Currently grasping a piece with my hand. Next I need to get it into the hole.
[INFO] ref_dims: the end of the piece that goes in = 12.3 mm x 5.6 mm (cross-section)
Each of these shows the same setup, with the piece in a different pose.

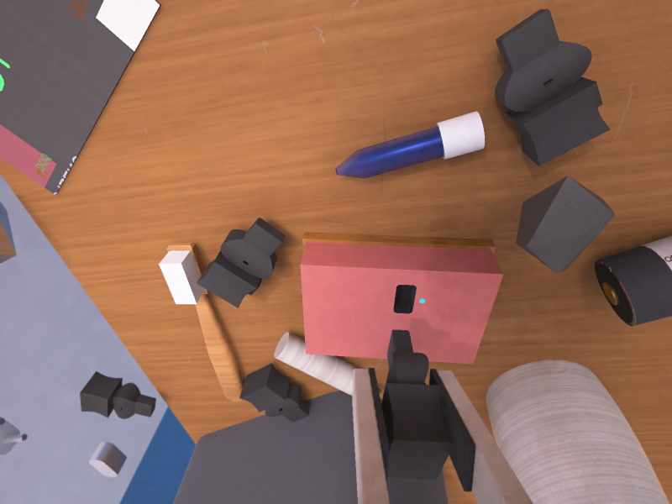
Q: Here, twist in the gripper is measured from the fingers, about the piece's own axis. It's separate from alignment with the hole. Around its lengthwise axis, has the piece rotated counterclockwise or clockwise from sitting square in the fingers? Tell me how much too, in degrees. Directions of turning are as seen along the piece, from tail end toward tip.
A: 3° clockwise
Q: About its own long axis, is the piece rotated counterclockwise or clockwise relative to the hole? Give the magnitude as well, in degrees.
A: 3° clockwise
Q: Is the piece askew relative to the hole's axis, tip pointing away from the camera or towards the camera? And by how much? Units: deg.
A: 3° towards
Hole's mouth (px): [404, 299]

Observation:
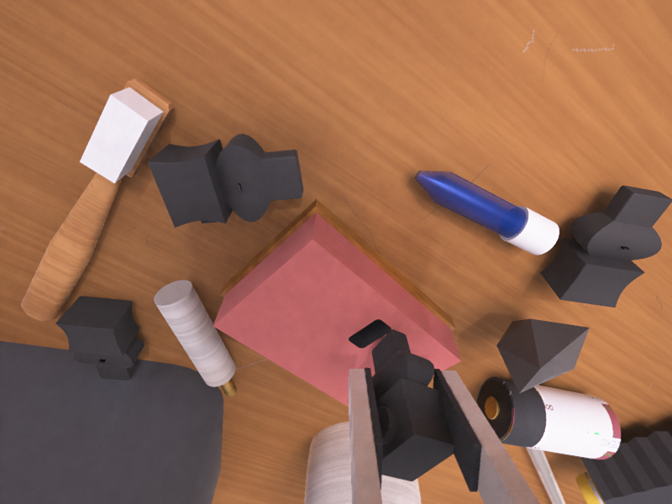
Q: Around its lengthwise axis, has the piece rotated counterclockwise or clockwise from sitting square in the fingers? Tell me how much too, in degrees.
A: 30° clockwise
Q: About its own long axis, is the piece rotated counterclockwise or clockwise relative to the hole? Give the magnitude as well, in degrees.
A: 14° counterclockwise
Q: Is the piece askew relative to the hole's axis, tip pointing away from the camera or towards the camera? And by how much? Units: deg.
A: 1° towards
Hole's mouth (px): [369, 334]

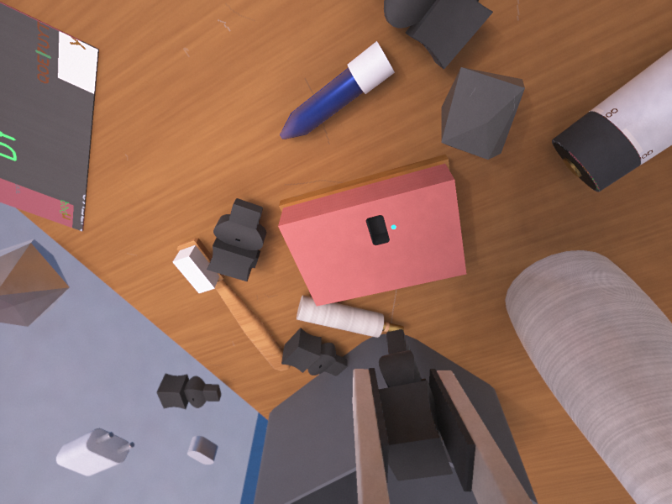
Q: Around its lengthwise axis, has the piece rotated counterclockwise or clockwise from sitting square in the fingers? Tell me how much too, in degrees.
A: 20° counterclockwise
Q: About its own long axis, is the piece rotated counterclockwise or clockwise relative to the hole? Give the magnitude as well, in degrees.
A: 2° counterclockwise
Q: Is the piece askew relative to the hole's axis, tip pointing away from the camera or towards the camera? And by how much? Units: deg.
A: 0°
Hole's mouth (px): [378, 230]

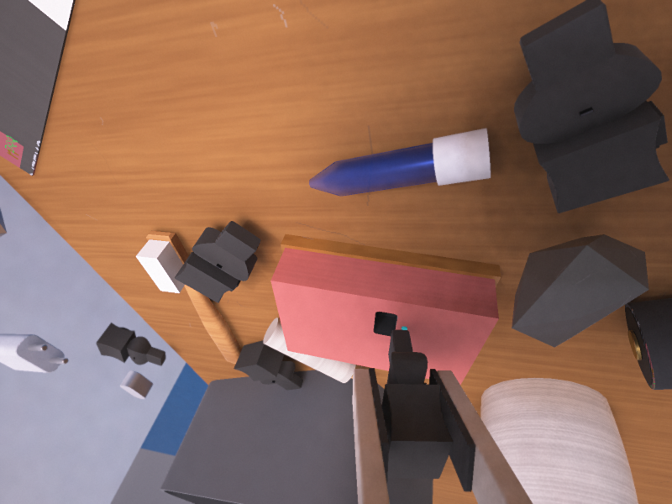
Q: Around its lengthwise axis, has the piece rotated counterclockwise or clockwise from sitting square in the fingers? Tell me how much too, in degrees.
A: 0°
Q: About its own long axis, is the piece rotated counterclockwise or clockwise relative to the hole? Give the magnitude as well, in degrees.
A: 0°
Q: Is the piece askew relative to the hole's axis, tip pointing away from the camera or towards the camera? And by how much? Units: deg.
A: 10° away
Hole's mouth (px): [385, 324]

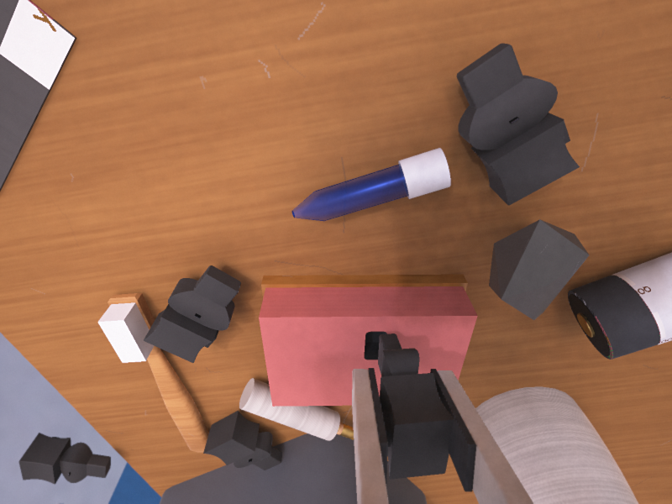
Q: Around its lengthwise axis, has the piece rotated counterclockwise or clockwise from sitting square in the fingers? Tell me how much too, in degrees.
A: 1° counterclockwise
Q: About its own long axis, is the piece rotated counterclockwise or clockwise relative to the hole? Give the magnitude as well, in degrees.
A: 0°
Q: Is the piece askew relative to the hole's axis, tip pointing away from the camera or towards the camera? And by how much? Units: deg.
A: 7° away
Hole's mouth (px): [375, 346]

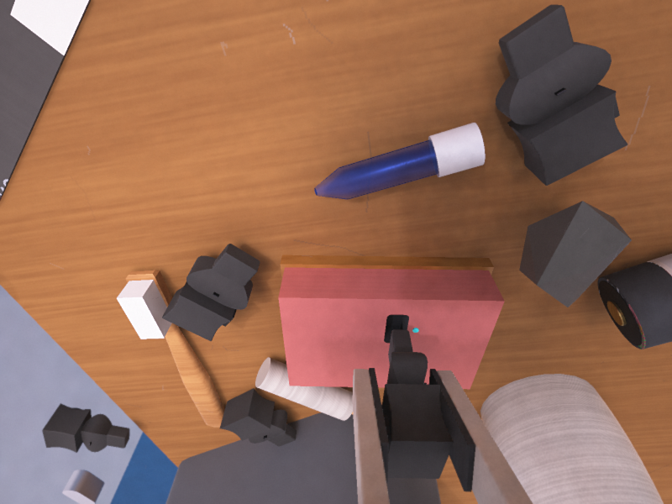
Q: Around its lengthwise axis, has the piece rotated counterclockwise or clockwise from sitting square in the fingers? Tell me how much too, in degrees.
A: 0°
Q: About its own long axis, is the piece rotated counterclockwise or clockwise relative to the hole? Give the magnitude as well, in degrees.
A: 0°
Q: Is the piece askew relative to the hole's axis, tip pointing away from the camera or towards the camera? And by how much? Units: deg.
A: 0°
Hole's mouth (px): [396, 329]

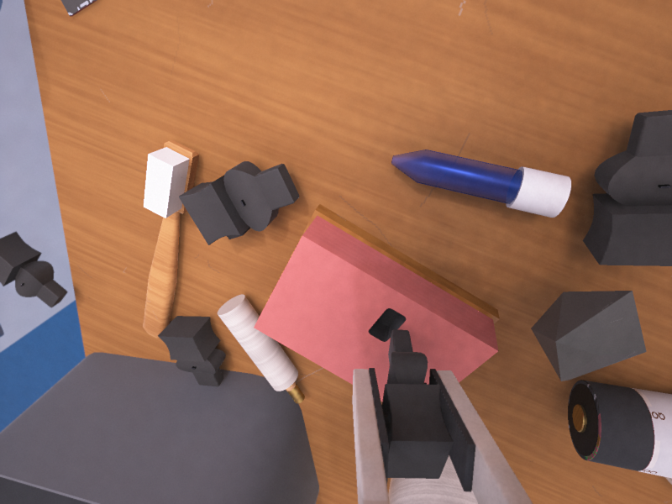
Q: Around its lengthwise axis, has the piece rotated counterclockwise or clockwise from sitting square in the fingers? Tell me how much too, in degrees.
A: 0°
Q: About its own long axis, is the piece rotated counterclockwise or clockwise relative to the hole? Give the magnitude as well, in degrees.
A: 26° counterclockwise
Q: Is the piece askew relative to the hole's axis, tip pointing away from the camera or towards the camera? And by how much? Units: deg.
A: 5° towards
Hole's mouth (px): [386, 325]

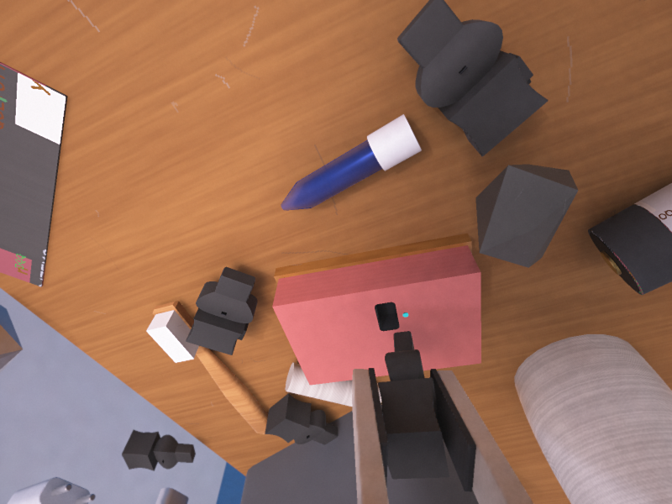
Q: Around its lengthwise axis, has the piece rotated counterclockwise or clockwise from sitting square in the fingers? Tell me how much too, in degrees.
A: 15° counterclockwise
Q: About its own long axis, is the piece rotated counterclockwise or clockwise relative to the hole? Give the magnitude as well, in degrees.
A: 1° counterclockwise
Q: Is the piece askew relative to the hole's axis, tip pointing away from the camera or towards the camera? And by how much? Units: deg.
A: 5° away
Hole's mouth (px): [387, 317]
